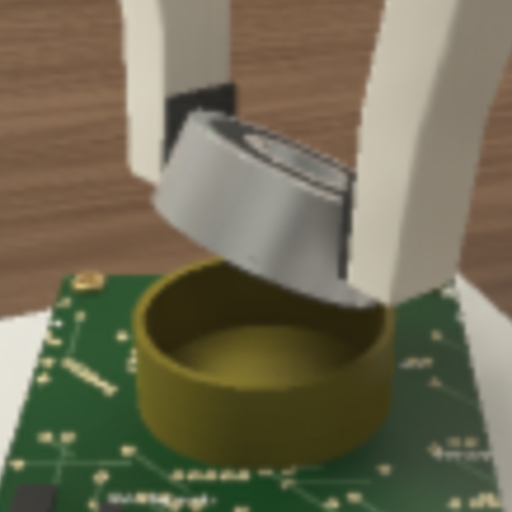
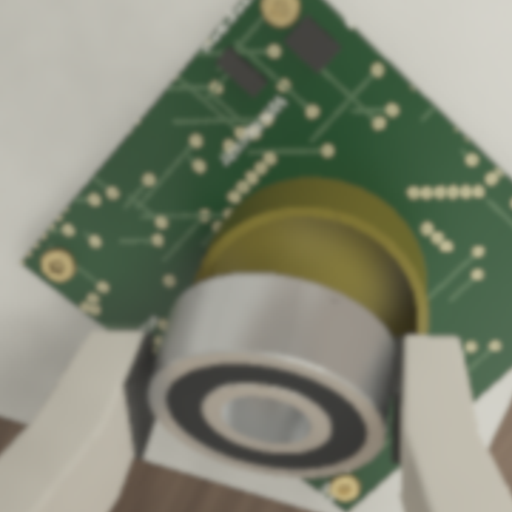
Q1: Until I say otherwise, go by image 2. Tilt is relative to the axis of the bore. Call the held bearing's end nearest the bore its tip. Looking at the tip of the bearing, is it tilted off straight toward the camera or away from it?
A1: Toward
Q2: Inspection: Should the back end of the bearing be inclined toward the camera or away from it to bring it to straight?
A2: The back end should be inclined 28.8° toward the camera.
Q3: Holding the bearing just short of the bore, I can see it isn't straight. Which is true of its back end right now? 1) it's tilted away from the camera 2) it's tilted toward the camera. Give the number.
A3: 1
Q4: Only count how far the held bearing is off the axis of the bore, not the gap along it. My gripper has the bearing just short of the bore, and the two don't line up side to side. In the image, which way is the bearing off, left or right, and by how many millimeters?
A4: Left, 3.3 mm
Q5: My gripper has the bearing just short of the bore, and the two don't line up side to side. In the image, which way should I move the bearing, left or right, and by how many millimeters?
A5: Right, 3.3 mm
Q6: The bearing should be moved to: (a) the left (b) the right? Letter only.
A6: b
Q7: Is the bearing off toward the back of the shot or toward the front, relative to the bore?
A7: Toward the front
